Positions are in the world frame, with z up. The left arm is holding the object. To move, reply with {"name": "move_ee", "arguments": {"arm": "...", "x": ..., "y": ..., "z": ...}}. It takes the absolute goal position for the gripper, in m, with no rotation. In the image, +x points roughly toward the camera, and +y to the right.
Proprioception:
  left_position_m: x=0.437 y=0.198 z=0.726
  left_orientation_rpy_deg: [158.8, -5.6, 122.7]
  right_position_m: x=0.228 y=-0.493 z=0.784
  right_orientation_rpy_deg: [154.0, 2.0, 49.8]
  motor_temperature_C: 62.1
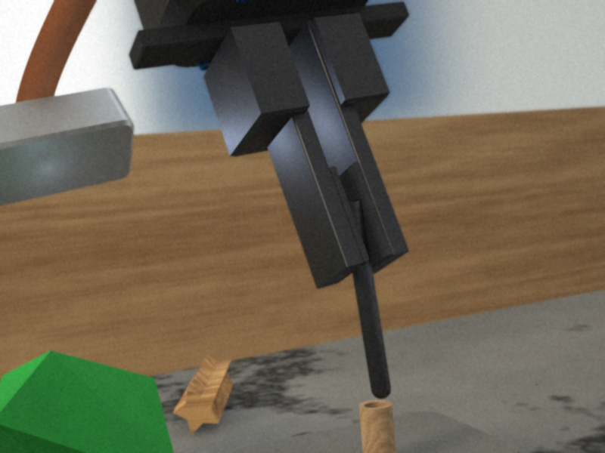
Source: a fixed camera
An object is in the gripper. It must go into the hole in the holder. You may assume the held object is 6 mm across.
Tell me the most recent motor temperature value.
62.1 C
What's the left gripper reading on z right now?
0.726 m
